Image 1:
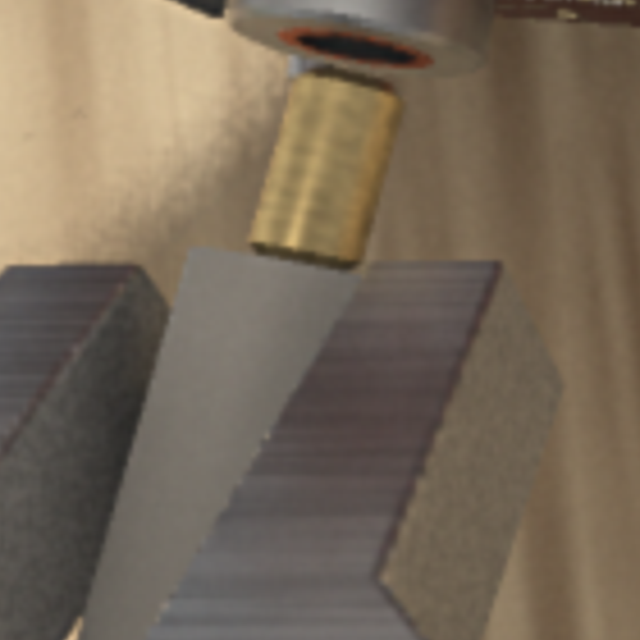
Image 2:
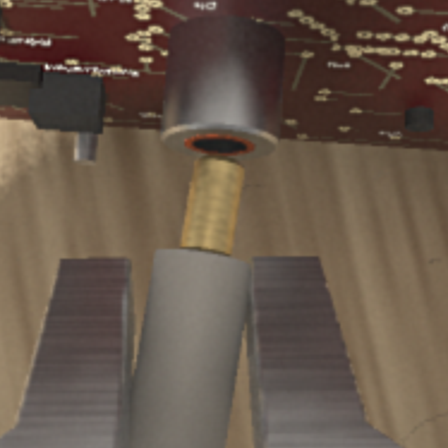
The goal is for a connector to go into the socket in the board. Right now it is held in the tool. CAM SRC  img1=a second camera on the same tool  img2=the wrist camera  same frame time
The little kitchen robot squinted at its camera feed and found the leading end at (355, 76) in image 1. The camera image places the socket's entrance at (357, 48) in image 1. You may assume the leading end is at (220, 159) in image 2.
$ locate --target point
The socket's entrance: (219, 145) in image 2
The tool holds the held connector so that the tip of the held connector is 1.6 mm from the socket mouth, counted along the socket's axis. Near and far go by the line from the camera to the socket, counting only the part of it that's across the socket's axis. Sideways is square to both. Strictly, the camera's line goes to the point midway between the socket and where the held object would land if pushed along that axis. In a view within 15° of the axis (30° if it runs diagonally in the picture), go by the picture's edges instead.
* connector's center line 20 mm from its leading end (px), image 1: (257, 429)
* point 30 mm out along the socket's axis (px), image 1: (260, 591)
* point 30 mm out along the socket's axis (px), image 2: (200, 429)
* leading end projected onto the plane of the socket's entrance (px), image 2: (221, 145)
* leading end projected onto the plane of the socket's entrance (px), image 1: (360, 48)
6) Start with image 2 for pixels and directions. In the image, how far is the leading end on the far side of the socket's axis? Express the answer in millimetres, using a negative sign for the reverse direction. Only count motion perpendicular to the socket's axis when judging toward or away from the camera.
-0.1
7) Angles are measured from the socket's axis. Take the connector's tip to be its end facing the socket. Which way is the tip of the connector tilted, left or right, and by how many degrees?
Right, 5 degrees
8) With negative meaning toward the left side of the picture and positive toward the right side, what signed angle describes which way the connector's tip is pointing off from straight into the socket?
+5°
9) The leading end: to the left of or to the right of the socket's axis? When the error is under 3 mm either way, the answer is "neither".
neither
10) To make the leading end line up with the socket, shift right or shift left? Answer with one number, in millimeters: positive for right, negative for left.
-0.2
